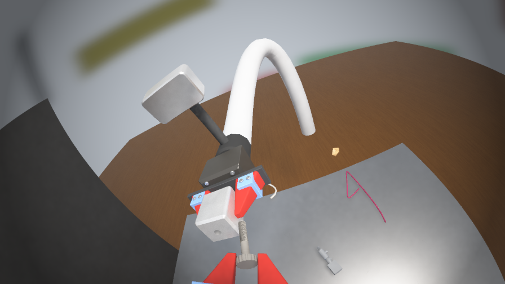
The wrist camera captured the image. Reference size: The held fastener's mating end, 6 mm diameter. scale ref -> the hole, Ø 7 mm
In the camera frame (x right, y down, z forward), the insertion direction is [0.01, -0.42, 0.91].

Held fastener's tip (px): (241, 222)
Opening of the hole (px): (217, 232)
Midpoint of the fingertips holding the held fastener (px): (246, 255)
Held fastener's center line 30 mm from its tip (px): (245, 254)
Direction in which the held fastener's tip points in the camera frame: [-0.13, -0.42, 0.90]
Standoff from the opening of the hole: 4 mm
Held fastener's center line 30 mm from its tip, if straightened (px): (239, 255)
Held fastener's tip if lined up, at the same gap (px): (217, 236)
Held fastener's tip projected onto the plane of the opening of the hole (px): (242, 218)

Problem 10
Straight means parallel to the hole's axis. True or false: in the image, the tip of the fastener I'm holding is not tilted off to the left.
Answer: False

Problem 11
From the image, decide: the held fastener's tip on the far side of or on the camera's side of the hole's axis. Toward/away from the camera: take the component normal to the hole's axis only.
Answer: Camera's side

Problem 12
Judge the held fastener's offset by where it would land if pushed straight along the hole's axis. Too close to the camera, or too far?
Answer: Too close.
